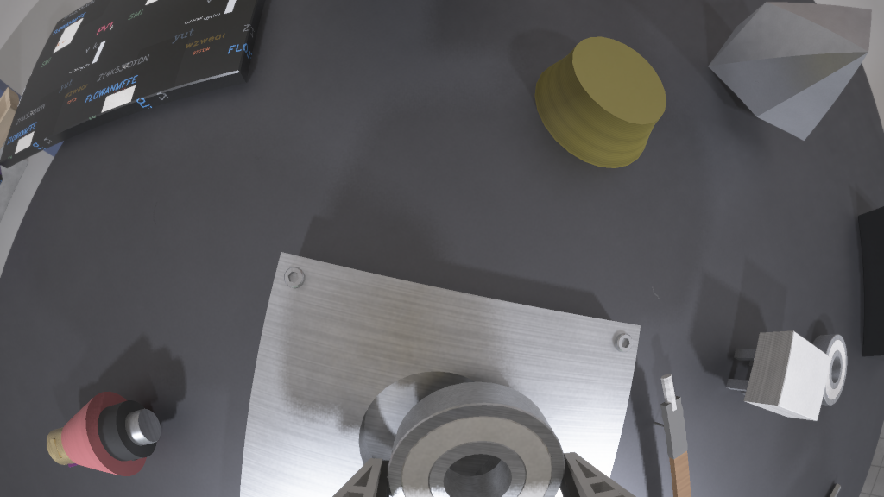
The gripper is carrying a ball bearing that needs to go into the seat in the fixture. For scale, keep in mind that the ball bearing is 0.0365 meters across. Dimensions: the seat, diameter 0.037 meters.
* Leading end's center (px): [473, 452]
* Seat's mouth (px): [435, 443]
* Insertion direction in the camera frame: [-0.09, 0.21, 0.97]
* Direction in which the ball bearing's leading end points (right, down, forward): [0.00, 0.01, 1.00]
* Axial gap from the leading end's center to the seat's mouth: 6 mm
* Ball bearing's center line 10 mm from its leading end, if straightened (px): [481, 468]
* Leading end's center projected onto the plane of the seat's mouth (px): [469, 445]

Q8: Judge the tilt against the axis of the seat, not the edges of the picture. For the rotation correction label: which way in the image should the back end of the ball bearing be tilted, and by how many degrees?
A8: Right, 8°

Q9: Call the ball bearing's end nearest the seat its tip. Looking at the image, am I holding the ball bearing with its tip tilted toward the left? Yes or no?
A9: No

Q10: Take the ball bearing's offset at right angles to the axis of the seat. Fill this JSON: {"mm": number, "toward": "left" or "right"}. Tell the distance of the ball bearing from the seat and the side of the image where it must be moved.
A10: {"mm": 8, "toward": "left"}

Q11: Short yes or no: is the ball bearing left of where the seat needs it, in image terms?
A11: No

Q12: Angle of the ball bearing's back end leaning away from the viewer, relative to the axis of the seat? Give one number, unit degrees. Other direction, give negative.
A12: 9

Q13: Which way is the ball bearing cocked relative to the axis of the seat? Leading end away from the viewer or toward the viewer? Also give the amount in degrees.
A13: Toward, 9°

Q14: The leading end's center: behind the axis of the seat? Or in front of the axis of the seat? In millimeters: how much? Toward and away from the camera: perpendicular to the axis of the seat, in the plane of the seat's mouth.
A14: Behind, 3 mm

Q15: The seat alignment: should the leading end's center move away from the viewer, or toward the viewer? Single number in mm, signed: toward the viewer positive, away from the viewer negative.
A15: 3
